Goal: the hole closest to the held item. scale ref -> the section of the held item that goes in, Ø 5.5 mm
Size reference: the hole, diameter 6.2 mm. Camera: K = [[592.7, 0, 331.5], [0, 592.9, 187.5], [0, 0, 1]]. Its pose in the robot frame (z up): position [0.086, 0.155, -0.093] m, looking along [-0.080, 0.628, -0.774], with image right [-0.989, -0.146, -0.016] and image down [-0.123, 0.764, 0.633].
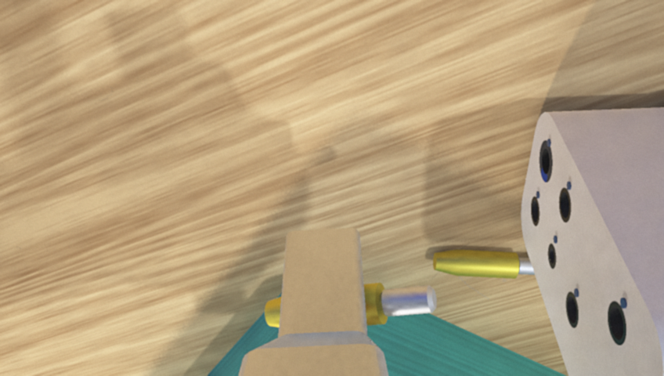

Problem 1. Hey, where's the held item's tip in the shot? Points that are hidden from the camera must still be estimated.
(434, 298)
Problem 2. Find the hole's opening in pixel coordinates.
(616, 323)
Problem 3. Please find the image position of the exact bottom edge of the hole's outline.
(618, 339)
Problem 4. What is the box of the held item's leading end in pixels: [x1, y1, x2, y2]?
[432, 288, 436, 308]
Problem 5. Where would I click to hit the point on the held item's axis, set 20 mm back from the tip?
(341, 306)
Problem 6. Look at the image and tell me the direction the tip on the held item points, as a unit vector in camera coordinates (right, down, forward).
[0.93, -0.15, -0.35]
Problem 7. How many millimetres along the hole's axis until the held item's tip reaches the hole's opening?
34.1 mm
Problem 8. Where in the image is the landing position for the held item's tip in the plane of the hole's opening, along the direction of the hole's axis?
(607, 294)
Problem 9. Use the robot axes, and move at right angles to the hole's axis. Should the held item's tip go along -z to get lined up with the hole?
no
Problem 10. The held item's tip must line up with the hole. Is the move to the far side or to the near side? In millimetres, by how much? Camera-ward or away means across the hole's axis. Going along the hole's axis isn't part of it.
2.6 mm to the near side
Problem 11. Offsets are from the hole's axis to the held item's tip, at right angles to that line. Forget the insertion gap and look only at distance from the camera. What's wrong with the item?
Too far from the camera.
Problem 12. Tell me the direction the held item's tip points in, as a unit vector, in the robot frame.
[-0.87, -0.47, 0.15]
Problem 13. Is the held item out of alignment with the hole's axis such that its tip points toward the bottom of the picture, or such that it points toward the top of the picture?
up
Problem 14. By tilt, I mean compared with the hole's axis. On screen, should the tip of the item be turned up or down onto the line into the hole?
down
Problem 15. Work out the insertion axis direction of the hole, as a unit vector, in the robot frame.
[-0.98, -0.20, 0.00]
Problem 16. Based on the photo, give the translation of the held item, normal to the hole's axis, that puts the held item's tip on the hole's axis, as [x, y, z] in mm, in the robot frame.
[-0.3, 1.4, 6.0]
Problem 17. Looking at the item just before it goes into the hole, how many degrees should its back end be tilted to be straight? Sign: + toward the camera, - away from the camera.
+19°
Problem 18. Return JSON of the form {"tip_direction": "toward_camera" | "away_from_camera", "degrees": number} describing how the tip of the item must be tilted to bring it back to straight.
{"tip_direction": "away_from_camera", "degrees": 19}
